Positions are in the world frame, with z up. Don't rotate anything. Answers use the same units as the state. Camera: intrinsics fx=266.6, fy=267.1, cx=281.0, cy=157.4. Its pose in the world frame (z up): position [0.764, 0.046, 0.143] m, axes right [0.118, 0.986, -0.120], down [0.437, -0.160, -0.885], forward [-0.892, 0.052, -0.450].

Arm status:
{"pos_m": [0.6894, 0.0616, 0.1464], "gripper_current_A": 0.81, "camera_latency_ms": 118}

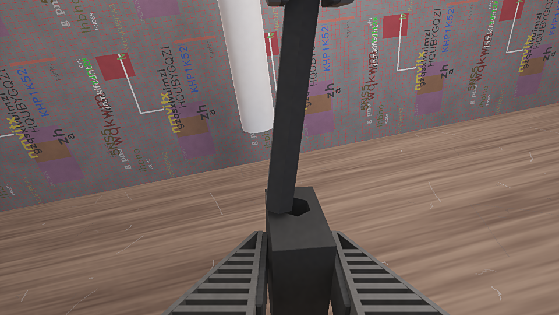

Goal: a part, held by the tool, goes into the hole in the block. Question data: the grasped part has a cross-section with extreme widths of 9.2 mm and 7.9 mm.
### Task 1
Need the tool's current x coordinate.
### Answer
0.6894 m
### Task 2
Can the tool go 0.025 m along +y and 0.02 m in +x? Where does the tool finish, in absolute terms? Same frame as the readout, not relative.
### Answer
[0.7094, 0.0866, 0.1464]
